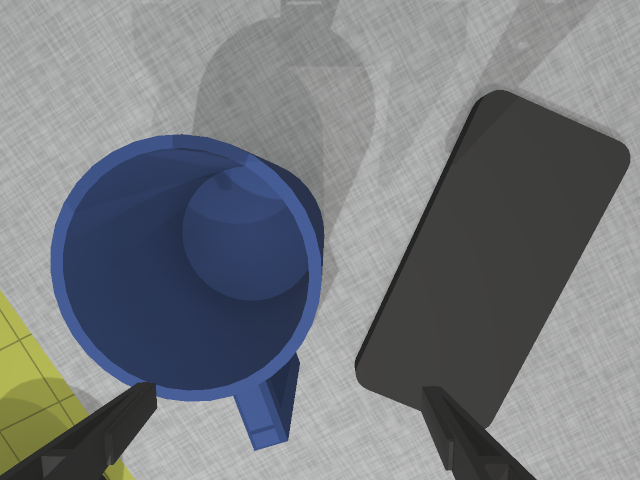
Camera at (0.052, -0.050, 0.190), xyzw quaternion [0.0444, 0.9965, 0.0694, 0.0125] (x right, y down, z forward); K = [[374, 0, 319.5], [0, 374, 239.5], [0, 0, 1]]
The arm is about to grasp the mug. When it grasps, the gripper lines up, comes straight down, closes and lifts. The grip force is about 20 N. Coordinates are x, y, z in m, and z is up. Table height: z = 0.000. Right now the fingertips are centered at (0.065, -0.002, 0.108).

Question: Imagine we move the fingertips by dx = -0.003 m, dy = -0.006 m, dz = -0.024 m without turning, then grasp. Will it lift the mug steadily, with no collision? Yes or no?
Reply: Yes

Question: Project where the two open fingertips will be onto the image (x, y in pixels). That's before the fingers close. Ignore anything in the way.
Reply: (201, 329) and (411, 331)

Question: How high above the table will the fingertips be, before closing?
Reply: 0.084 m

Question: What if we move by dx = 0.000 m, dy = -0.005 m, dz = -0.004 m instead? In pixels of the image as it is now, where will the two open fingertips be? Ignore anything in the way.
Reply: (162, 366) and (415, 369)

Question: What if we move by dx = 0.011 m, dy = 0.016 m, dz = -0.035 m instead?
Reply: (179, 384) and (364, 386)

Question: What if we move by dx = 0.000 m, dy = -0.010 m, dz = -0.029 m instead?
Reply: (194, 313) and (396, 315)

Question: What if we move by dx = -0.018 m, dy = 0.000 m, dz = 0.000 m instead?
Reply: (230, 389) and (497, 393)
